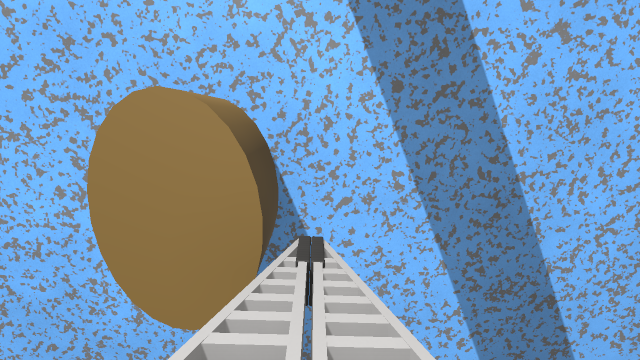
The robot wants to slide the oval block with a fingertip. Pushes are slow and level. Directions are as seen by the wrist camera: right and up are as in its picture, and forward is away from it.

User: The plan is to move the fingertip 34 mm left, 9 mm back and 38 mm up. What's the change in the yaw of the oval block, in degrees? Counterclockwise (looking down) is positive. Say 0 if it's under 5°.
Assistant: 25
